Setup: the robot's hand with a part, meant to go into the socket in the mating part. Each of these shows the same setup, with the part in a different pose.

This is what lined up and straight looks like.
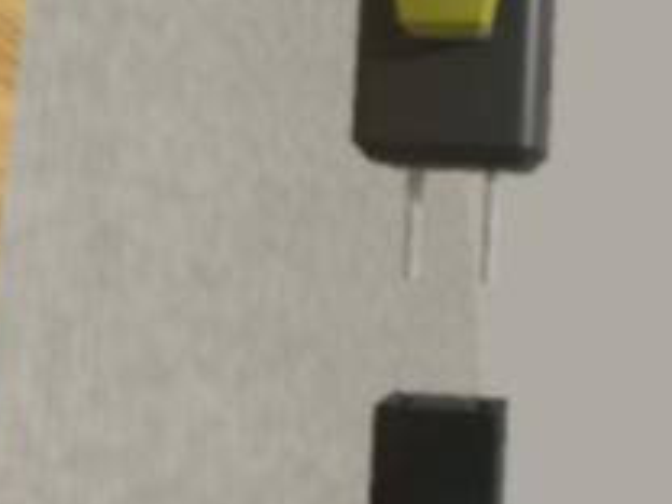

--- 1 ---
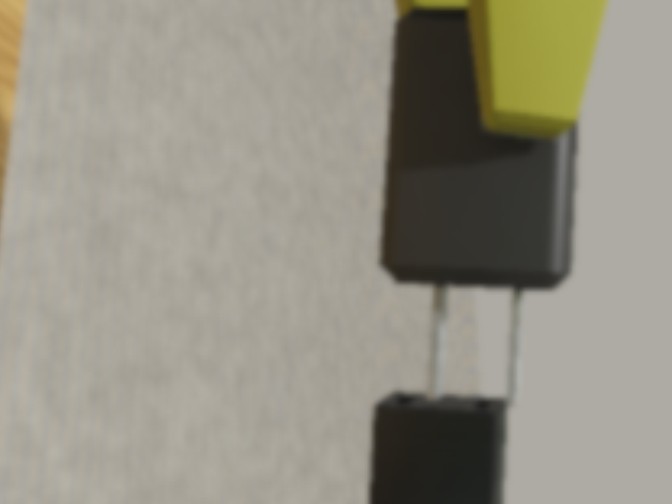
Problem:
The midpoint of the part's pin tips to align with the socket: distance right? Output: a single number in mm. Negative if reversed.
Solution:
-4.9

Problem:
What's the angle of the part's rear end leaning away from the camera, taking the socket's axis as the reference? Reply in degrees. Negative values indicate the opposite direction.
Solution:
+3

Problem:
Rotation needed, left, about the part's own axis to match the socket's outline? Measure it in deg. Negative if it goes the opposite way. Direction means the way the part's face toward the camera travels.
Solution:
+2
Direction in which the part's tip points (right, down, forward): [-0.05, 0.99, -0.09]
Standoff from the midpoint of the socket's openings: 0.3 mm

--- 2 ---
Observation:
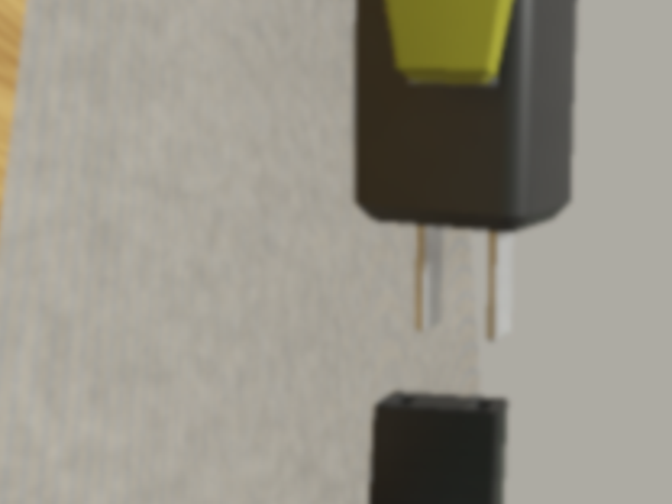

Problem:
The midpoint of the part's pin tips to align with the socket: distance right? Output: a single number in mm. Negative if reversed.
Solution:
-2.7

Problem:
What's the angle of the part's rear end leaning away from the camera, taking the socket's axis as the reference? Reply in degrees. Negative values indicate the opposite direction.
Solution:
-8

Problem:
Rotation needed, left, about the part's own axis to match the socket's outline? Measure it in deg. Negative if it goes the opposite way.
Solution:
-16
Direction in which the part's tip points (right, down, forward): [-0.03, 0.99, 0.11]
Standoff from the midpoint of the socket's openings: 11.3 mm

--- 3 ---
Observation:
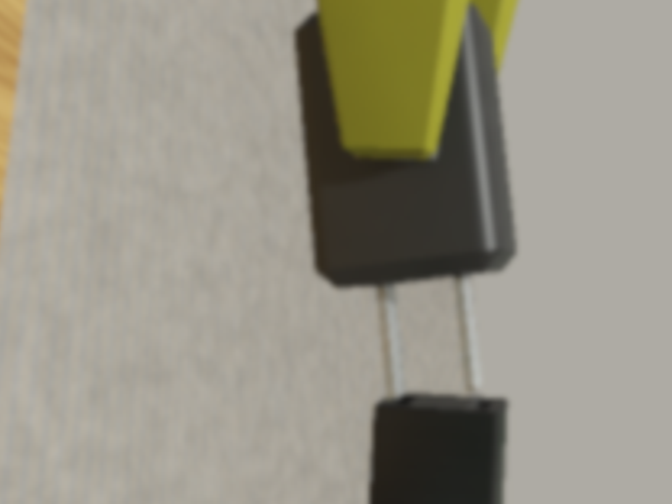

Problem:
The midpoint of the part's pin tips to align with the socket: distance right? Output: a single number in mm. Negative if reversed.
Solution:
+1.3

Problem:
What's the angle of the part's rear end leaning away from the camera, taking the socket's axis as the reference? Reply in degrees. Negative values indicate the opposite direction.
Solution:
+5

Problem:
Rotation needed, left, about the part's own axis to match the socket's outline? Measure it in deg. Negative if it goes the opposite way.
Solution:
-1
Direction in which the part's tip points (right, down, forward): [0.12, 0.99, -0.11]
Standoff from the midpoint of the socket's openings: 1.4 mm

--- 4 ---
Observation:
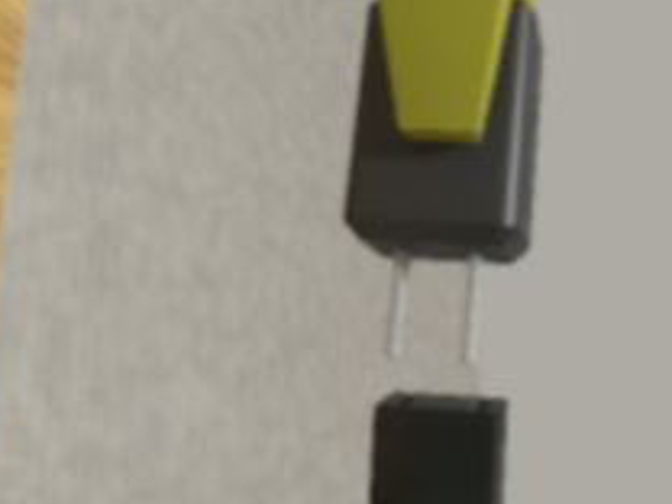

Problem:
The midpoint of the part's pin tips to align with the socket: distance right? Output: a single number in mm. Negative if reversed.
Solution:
+2.6

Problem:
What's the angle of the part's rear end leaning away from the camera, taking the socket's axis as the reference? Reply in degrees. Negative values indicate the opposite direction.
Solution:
+12

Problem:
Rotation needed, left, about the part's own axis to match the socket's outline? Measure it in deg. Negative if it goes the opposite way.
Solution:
0
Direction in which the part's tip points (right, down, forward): [-0.06, 0.97, -0.25]
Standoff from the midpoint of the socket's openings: 5.8 mm

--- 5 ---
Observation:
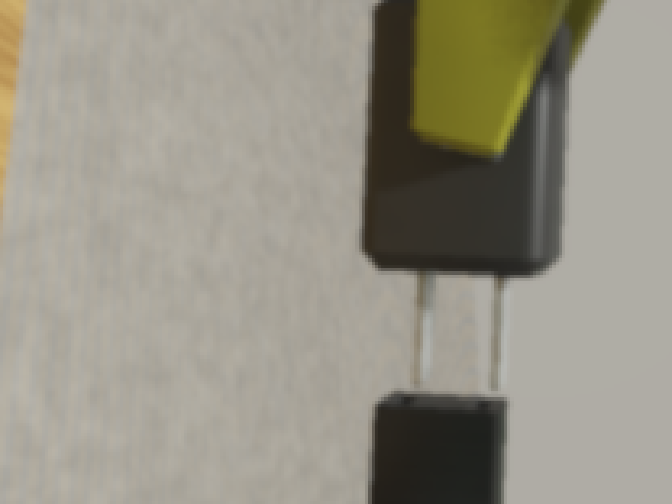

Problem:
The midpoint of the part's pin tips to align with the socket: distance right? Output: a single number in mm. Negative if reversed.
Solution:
-2.6

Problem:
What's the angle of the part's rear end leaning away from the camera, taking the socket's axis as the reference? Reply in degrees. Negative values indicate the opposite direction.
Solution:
0

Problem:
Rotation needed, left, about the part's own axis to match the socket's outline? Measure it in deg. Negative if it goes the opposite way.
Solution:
-3
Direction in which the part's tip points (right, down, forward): [-0.04, 1.00, -0.04]
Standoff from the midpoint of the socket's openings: 2.7 mm

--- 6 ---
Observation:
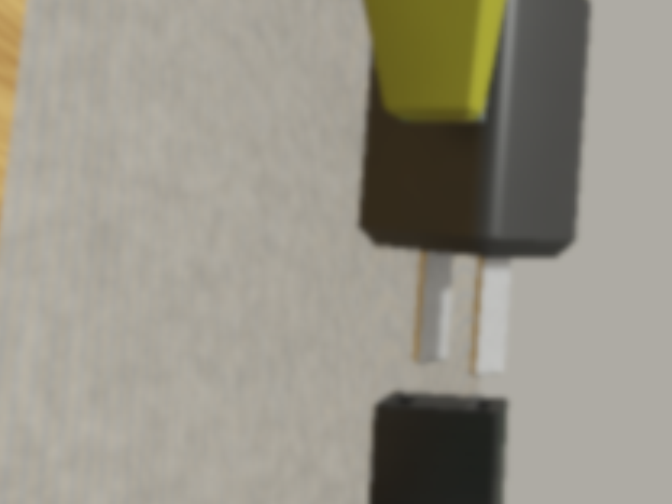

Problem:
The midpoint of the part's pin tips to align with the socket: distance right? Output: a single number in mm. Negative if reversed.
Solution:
-2.0

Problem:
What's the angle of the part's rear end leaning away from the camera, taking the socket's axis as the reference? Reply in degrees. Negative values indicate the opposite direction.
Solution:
-1

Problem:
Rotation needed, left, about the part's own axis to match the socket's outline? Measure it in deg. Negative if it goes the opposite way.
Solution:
-34
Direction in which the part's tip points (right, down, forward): [-0.07, 1.00, -0.03]
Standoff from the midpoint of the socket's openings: 6.0 mm

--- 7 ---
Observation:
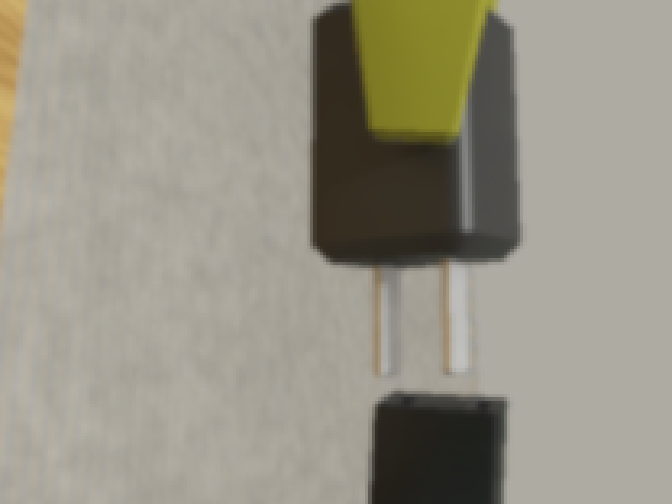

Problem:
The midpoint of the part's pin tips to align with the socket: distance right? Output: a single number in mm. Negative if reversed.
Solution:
+3.7

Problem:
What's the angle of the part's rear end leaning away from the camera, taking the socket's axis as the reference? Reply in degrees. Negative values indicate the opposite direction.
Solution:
+8

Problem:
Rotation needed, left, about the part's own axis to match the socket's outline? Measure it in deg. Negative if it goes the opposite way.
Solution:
-17
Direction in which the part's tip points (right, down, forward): [0.04, 0.98, -0.17]
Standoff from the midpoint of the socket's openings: 4.0 mm
